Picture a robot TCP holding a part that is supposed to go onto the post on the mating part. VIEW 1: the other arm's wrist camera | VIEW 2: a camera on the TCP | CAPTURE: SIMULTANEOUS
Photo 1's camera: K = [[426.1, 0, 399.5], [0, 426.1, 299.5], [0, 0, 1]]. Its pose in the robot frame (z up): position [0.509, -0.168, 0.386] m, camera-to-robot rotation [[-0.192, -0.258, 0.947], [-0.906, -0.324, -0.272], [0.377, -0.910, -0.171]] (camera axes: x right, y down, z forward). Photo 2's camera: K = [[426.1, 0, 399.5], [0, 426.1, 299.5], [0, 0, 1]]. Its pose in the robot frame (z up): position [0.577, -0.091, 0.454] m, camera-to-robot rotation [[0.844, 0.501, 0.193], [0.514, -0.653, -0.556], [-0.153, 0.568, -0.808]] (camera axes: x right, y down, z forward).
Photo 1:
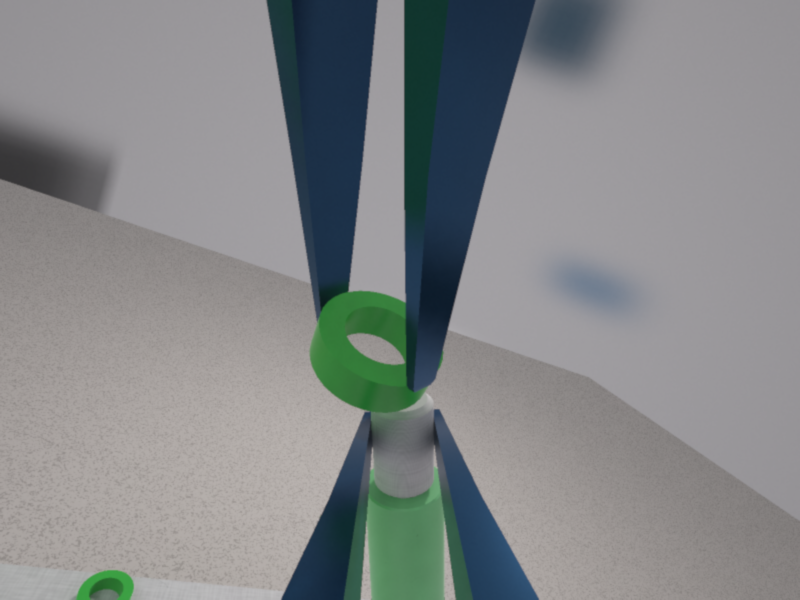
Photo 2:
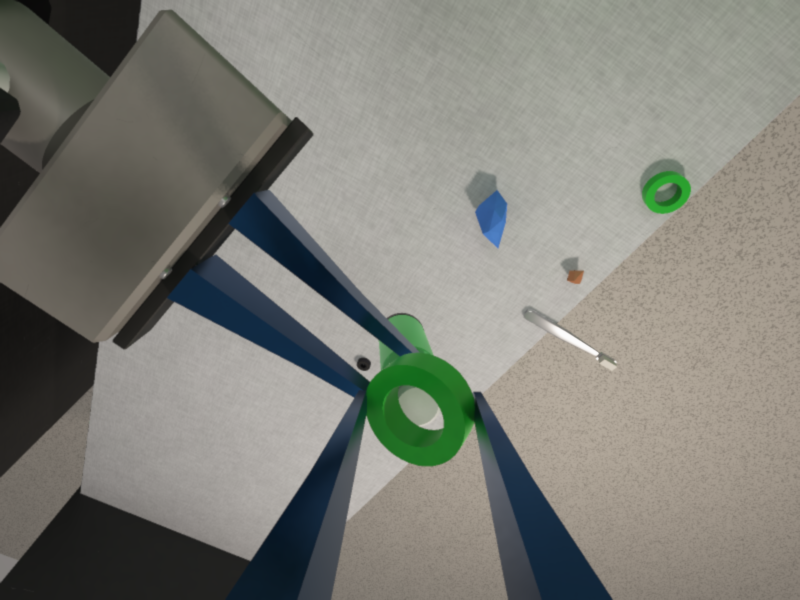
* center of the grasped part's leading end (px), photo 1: (370, 360)
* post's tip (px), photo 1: (401, 398)
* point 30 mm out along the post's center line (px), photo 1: (399, 316)
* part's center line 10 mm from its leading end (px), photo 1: (380, 339)
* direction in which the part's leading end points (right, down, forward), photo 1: [-0.34, 0.74, 0.58]
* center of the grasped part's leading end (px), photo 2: (426, 401)
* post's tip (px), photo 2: (417, 406)
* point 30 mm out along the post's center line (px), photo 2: (426, 447)
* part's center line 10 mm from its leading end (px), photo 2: (415, 413)
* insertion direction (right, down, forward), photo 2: [-0.07, -0.25, 0.97]
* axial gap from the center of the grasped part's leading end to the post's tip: 17.7 mm
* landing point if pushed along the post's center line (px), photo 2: (420, 381)
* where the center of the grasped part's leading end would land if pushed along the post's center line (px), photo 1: (373, 409)
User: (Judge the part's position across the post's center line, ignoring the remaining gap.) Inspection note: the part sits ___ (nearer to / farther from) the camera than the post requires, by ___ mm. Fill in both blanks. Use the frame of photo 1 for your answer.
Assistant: Nearer to, 6.8 mm
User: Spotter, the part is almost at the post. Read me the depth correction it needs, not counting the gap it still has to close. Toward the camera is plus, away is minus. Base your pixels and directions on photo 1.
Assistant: -6.8 mm
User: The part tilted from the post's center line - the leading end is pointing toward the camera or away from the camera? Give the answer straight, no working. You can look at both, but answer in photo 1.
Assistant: away
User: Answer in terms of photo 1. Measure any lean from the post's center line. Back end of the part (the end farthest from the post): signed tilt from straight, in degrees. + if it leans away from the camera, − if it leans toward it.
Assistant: -24°
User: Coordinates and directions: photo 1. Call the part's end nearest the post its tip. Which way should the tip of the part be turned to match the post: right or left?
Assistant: Right
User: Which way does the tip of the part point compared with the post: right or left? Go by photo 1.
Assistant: Left
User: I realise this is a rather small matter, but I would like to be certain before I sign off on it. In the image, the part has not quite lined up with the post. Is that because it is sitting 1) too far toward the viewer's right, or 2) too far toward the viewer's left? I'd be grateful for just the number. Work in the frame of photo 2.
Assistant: 1
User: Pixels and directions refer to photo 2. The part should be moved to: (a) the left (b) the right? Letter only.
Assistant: a
